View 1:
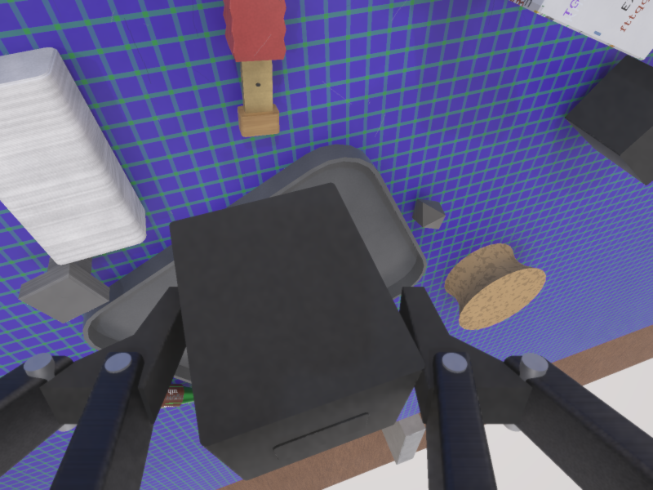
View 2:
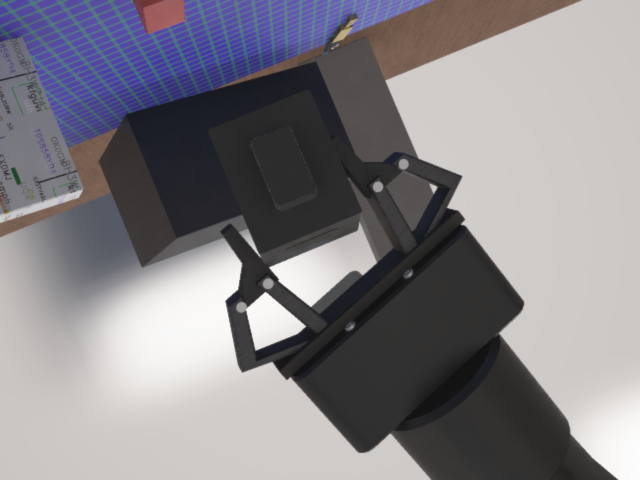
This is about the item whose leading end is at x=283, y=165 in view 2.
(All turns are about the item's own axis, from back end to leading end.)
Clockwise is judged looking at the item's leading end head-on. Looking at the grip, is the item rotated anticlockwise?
No
